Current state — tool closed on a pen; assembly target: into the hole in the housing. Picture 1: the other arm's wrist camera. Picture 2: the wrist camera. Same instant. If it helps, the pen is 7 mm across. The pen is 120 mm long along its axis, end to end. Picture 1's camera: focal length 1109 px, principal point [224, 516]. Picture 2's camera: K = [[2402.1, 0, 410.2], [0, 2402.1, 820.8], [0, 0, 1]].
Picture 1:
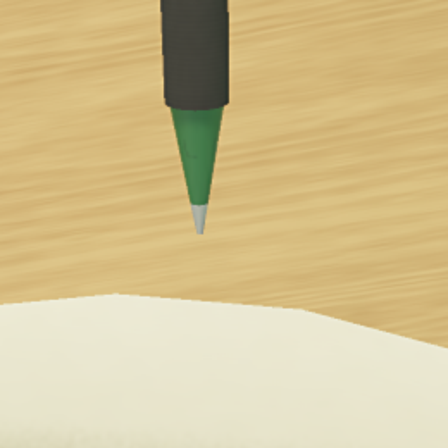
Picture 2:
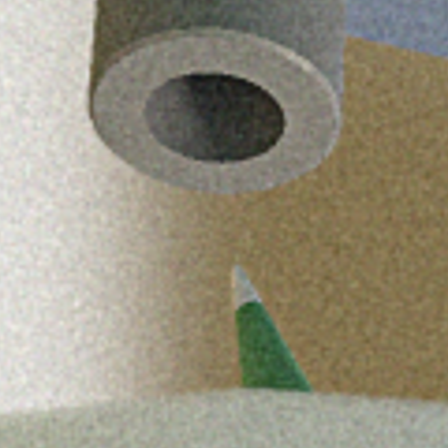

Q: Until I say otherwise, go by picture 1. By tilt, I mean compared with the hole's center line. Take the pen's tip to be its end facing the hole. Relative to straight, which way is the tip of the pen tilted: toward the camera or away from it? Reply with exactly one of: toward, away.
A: away
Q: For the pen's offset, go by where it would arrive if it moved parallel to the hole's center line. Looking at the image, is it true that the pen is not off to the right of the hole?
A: Yes
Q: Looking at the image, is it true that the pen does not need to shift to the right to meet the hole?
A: No
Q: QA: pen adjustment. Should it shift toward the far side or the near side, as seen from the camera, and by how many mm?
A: Far side, 2 mm
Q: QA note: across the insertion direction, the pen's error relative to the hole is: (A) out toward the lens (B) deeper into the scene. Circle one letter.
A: A
